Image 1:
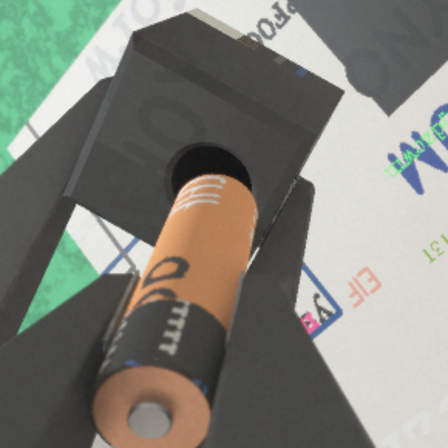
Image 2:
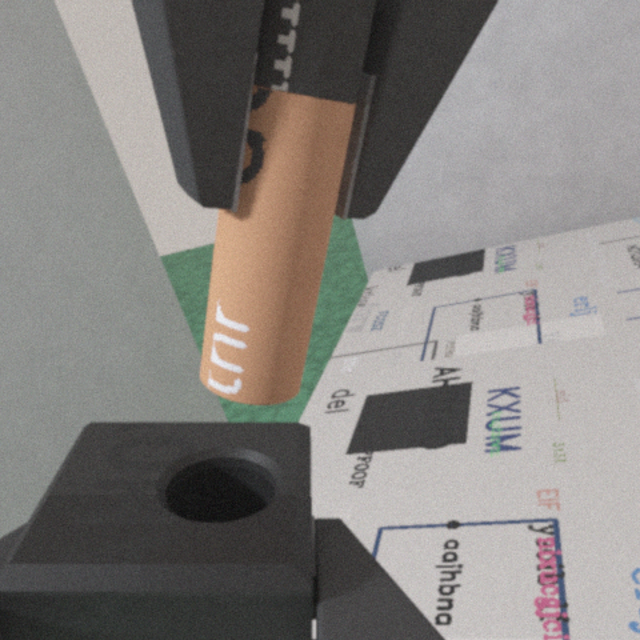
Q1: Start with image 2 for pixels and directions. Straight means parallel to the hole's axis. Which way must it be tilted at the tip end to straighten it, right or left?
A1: right
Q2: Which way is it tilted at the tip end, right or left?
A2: left
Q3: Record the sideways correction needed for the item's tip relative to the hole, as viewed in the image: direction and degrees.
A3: Right, 10°
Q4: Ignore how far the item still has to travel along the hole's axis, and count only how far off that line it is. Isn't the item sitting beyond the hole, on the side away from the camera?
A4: Yes
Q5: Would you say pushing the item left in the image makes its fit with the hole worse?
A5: No
